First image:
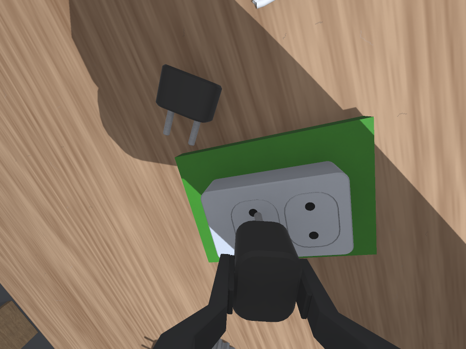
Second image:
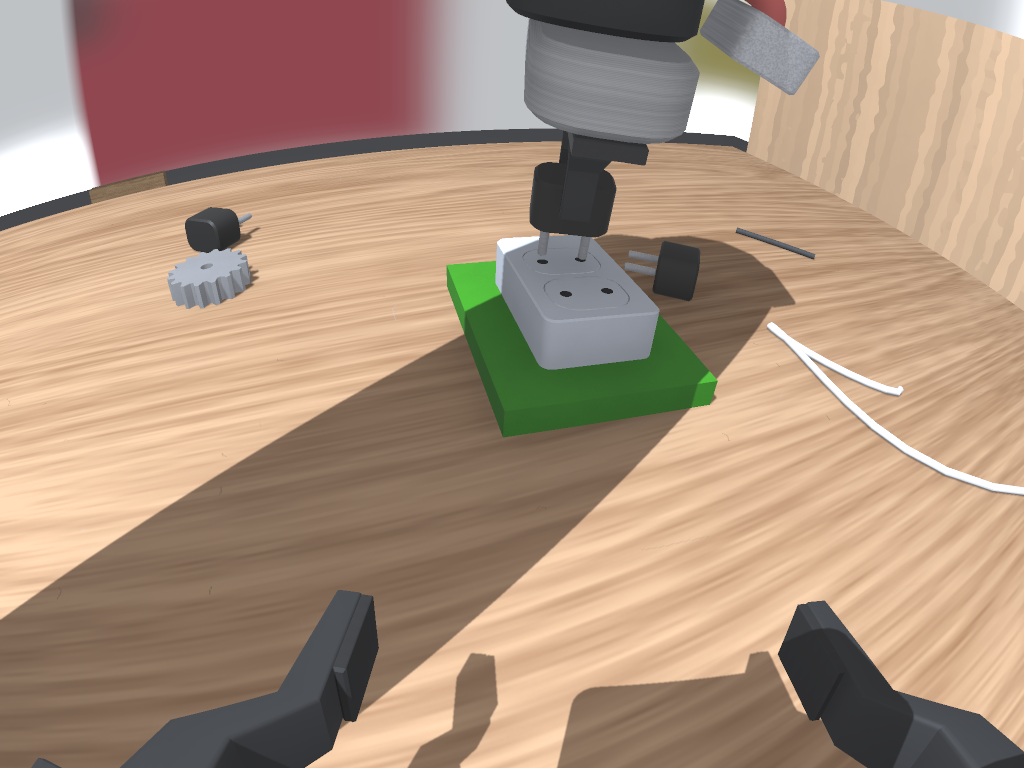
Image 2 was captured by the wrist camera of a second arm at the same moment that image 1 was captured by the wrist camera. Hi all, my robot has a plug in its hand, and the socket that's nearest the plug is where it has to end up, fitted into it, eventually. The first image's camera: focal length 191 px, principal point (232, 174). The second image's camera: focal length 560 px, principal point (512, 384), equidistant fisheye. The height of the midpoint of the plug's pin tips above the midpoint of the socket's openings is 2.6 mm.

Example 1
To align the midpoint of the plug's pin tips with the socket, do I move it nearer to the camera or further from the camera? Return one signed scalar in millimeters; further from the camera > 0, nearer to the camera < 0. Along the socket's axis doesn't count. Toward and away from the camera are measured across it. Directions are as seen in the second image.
0.2

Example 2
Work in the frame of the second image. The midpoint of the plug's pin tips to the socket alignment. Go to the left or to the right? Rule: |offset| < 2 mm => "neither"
neither

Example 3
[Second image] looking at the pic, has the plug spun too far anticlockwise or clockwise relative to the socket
clockwise

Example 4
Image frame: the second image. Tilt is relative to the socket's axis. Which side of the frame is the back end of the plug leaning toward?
Right

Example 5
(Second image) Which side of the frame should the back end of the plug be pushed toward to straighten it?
Left

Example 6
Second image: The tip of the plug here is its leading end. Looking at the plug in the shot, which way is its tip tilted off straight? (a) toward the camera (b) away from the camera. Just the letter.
b

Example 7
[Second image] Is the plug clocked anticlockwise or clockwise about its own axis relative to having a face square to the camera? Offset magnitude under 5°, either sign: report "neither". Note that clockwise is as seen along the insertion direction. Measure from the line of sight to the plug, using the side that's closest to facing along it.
anticlockwise
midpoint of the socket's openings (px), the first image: (256, 226)
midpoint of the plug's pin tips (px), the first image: (256, 229)
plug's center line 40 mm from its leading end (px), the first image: (265, 286)
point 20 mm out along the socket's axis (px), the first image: (253, 248)
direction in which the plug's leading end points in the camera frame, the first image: [0.02, -0.30, 0.95]
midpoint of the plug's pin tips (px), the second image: (561, 255)
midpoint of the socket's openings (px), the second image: (561, 260)
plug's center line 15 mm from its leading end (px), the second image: (566, 228)
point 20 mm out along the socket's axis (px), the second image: (565, 221)
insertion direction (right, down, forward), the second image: [-0.05, 0.79, 0.61]
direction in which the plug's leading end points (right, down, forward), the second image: [-0.09, 0.68, 0.73]
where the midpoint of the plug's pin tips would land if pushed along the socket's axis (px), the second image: (561, 260)
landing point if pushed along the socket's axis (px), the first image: (256, 226)

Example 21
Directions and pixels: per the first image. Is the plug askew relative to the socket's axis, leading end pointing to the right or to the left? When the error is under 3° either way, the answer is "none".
left

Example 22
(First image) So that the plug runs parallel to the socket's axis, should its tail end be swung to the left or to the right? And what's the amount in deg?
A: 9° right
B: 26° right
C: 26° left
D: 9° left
D
